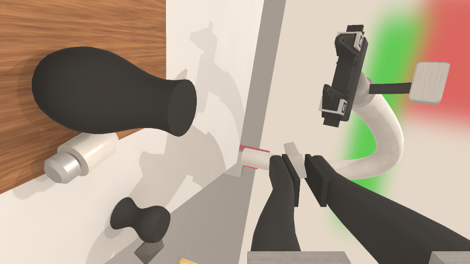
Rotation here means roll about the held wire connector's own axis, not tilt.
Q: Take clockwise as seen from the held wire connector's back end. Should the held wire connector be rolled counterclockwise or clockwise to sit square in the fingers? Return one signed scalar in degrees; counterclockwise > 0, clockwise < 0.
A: -15

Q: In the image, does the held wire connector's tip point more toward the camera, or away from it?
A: away

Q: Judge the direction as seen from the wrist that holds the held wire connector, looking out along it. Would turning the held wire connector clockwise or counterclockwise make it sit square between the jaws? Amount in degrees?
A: clockwise, 15 deg

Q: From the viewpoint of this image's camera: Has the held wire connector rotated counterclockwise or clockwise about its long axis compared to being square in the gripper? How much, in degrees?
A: counterclockwise, 15 deg

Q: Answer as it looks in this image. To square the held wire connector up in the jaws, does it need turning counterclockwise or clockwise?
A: clockwise
